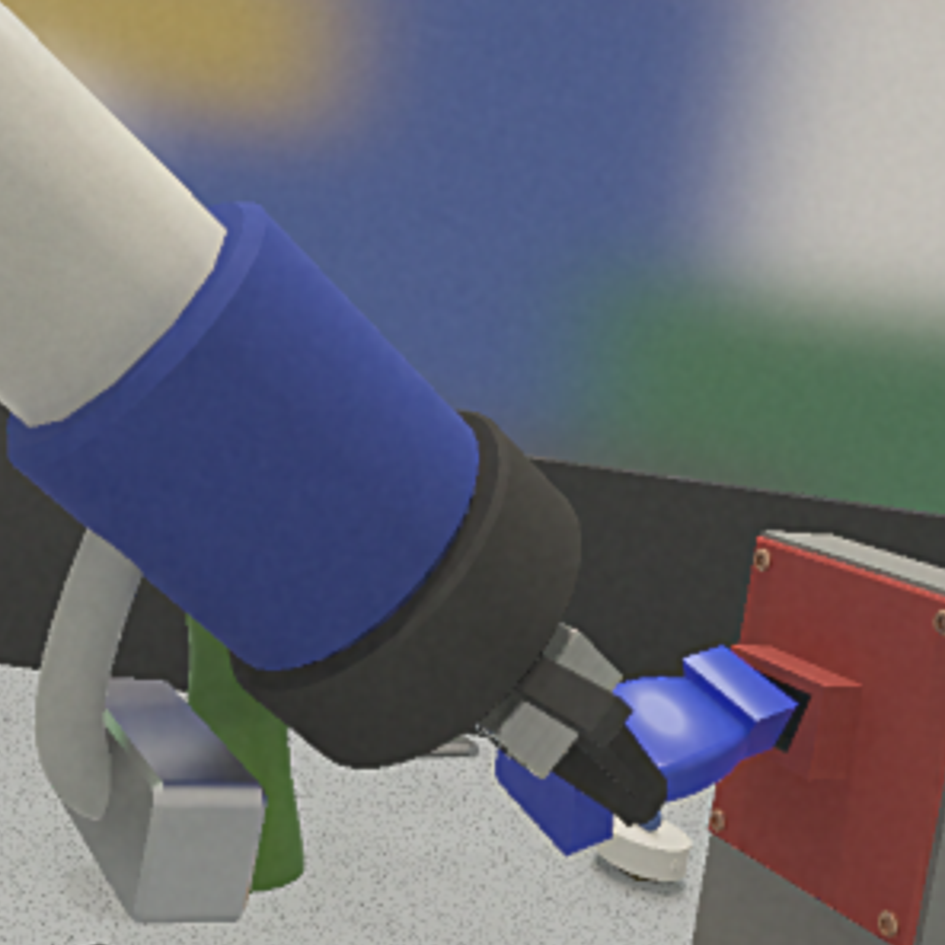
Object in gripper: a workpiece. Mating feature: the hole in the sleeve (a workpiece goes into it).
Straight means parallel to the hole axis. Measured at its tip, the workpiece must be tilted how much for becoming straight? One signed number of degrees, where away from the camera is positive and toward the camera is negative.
+4°
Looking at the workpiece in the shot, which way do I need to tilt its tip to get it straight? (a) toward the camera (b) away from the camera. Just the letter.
b
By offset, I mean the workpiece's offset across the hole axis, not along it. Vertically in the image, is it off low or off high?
High
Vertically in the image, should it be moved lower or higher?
Lower
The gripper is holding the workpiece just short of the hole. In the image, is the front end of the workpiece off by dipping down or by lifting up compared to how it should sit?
up
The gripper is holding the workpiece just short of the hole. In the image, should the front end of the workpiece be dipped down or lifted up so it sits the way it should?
down
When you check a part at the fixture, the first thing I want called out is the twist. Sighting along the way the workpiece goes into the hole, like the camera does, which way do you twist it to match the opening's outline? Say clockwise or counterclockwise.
counterclockwise
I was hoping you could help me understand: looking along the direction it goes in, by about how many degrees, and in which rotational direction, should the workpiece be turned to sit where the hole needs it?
16° counterclockwise
